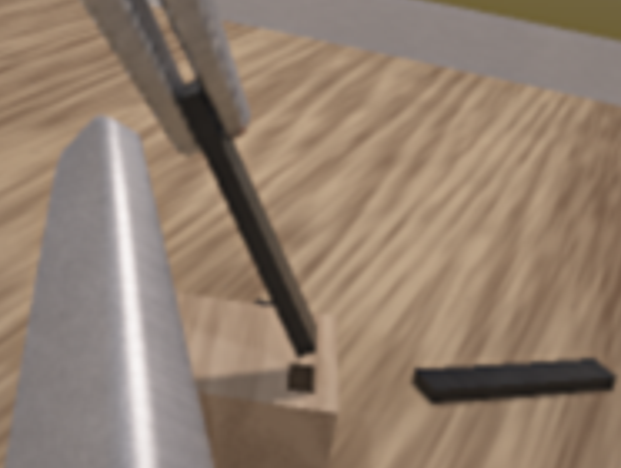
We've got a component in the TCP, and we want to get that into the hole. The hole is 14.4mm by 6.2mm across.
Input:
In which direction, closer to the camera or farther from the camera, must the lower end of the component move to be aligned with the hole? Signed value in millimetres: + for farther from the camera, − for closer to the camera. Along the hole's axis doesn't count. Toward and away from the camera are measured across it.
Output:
-0.7
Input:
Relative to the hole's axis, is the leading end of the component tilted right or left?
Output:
right
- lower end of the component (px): (307, 342)
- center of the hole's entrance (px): (301, 377)
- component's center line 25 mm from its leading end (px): (263, 244)
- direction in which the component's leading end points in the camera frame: [0.41, 0.88, 0.22]
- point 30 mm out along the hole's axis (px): (323, 252)
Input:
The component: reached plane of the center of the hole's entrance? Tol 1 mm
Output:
no
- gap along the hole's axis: 8.4 mm
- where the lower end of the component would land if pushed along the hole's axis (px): (301, 376)
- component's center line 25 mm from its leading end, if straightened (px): (325, 236)
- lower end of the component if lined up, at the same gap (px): (307, 343)
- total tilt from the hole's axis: 31 degrees
